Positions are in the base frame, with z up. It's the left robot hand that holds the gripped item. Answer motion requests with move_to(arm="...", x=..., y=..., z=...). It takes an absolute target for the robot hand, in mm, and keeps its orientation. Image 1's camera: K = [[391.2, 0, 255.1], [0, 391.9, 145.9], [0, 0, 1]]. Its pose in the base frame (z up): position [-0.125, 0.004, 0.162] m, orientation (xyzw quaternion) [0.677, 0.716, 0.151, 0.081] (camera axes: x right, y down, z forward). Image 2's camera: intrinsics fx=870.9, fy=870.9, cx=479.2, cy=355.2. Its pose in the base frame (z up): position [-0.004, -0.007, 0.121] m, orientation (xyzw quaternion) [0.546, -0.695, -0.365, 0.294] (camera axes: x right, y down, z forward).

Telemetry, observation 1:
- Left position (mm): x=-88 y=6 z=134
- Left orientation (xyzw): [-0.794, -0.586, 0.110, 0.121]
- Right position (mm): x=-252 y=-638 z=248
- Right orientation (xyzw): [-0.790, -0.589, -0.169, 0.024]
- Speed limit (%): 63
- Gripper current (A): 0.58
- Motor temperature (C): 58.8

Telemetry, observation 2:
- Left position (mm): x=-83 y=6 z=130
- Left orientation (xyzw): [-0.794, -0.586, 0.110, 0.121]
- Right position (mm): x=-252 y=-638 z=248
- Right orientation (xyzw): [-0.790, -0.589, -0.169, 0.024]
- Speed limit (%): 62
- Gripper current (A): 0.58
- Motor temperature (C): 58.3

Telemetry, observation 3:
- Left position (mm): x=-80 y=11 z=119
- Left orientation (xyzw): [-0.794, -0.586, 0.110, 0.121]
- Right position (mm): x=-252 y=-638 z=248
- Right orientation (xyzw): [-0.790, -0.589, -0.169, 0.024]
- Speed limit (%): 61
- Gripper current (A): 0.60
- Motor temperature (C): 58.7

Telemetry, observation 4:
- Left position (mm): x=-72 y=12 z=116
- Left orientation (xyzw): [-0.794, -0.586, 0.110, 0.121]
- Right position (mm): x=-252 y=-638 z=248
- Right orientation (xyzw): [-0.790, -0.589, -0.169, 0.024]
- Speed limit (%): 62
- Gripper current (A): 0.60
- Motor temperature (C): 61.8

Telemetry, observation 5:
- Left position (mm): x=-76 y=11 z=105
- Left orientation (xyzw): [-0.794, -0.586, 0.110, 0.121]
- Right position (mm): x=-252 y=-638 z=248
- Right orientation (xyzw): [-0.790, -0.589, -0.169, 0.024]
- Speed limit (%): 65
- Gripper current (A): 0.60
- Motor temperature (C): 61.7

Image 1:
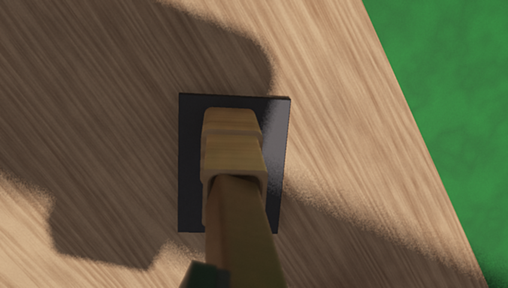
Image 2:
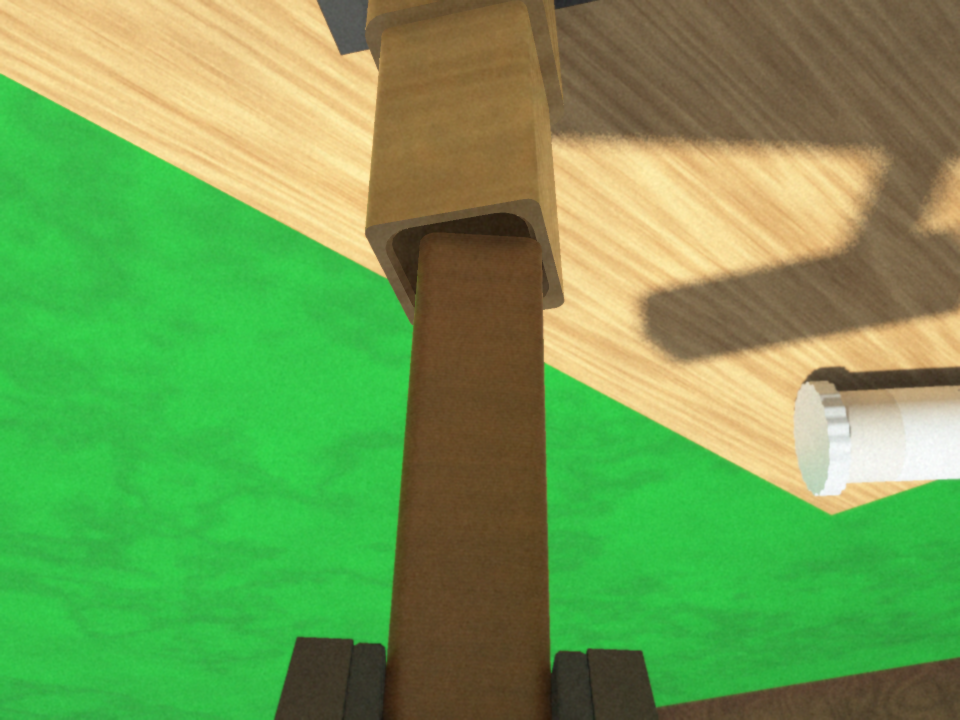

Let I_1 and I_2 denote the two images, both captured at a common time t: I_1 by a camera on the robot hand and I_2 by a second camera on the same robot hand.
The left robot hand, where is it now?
x=-76 y=11 z=105
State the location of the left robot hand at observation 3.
x=-80 y=11 z=119
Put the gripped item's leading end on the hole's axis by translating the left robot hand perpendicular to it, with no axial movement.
move_to(arm="left", x=-75, y=12, z=105)
